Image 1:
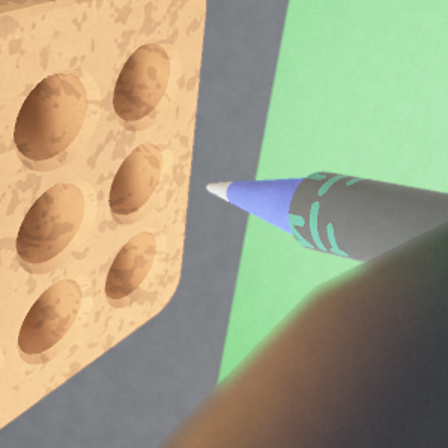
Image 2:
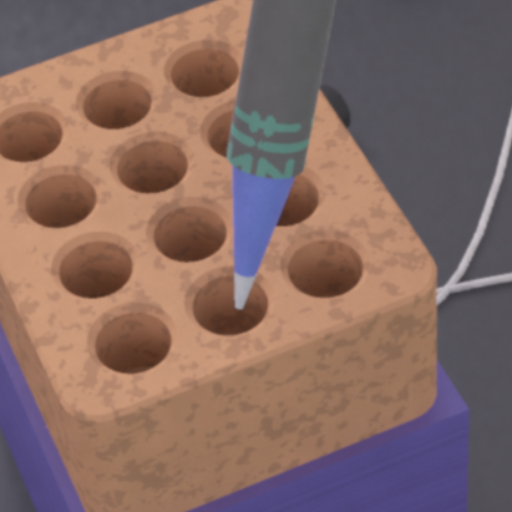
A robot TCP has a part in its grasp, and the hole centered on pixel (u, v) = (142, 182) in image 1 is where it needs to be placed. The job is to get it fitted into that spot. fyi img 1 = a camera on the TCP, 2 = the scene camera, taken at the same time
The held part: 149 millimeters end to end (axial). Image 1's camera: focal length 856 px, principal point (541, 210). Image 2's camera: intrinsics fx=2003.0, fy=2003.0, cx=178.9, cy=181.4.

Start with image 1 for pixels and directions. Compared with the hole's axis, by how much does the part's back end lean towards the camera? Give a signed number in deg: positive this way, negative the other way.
+25

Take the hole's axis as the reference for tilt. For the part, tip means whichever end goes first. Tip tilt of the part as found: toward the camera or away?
As found, the tip is tilted 25° away from the camera.

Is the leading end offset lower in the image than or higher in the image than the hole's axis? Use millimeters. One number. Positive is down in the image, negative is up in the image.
-5

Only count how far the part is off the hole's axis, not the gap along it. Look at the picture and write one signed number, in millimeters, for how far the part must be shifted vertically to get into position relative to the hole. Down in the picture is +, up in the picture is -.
+5 mm

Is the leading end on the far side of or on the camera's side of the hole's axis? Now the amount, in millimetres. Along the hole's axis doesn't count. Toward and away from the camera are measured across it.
9 mm to the far side

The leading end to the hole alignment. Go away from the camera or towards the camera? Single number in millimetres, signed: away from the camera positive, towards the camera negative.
-9

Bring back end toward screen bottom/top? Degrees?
Toward screen bottom, 7°

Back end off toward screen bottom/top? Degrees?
Toward screen top, 7°
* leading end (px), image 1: (210, 187)
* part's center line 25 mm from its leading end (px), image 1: (288, 203)
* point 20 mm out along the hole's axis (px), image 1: (223, 218)
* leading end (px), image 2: (239, 307)
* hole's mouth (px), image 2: (229, 301)
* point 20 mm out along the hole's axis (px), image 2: (222, 241)
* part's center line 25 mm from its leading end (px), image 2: (258, 201)
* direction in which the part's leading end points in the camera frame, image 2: [-0.14, 0.89, 0.43]
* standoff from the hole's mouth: 10 mm
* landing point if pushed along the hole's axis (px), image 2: (242, 335)
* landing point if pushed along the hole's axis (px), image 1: (172, 170)

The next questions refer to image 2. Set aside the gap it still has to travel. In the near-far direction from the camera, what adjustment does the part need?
Move it farther from the camera.

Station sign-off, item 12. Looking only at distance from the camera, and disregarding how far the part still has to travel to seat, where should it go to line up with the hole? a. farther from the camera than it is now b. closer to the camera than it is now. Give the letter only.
a
